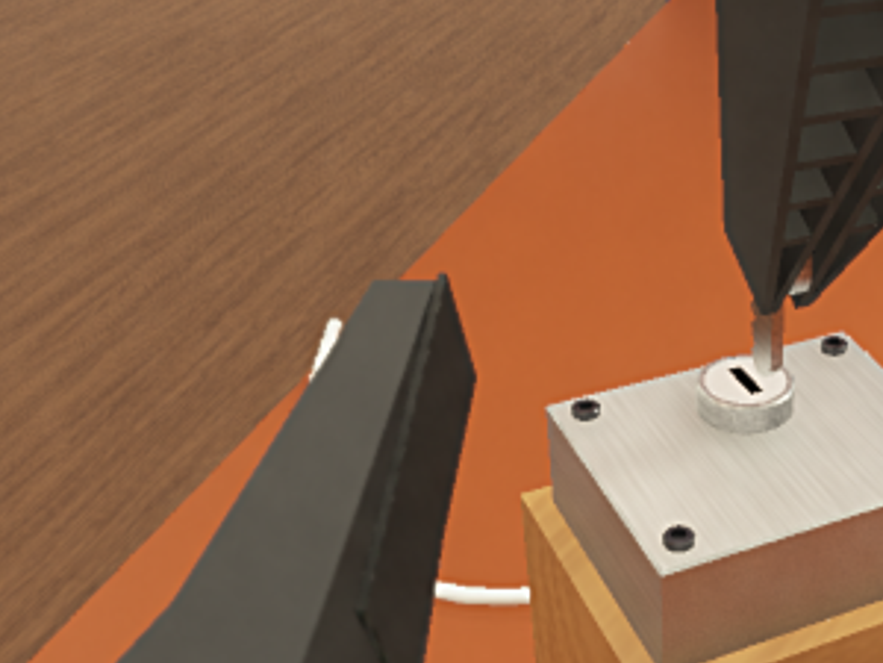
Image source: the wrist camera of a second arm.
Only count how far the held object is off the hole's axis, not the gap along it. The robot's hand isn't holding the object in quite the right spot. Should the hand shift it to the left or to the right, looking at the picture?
It should shift it to the left.

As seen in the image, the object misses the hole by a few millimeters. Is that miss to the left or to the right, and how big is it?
To the right, 3.3 mm

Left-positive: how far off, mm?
-3.3 mm

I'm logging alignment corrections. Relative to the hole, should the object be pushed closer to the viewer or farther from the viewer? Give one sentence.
It should be pushed farther from the viewer.

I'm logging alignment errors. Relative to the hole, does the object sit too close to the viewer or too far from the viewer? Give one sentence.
It sits too close to the viewer.

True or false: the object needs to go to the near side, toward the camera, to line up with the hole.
False
